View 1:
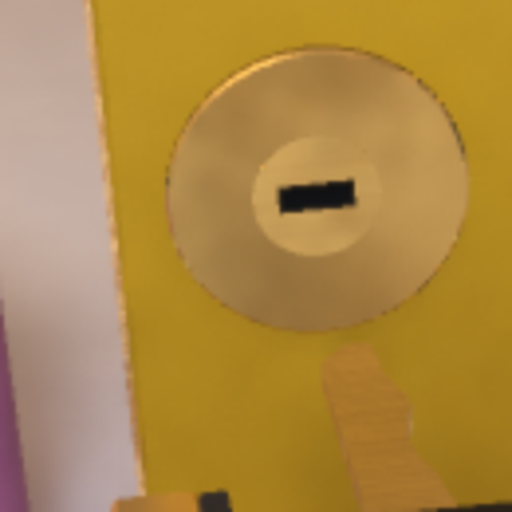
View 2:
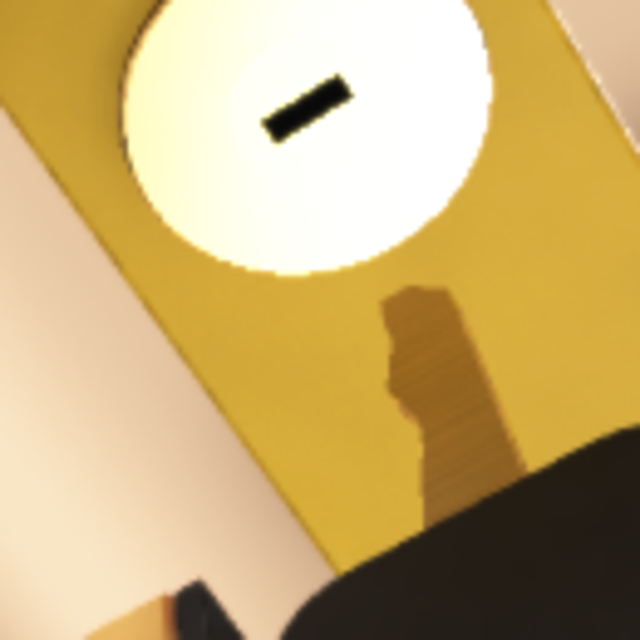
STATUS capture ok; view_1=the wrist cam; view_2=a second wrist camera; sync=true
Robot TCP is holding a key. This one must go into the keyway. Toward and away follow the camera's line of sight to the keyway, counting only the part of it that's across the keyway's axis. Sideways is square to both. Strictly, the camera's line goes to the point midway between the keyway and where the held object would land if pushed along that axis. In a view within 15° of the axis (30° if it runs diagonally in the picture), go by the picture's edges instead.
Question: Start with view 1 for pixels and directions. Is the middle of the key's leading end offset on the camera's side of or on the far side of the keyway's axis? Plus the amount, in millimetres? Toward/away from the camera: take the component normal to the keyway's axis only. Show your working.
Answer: View 1: tip at (357, 354), keyway at (316, 196)
View 2: tip at (401, 306), keyway at (307, 108)
Let g be the gap along the axis, d the offset away from view 1's camera, and s the offset to the right in view 1
s ≈ -0.2 mm
In view 1 it looks 14.0 mm out along the axis: 0.34 g + 0.94 d = 14.0
In view 2 it looks 15.0 mm out along the axis: 0.42 g - 0.87 d + 0.26 s = 15.0
Solving: g = 38.1 mm, d = 1.1 mm
So: Far side, 1.1 mm
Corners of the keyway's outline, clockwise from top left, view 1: (277, 187), (354, 179), (355, 206), (279, 213)
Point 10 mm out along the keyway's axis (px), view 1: (325, 229)
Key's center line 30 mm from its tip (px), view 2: (484, 535)
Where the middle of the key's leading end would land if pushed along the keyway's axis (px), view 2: (300, 99)
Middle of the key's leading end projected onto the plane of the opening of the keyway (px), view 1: (317, 205)
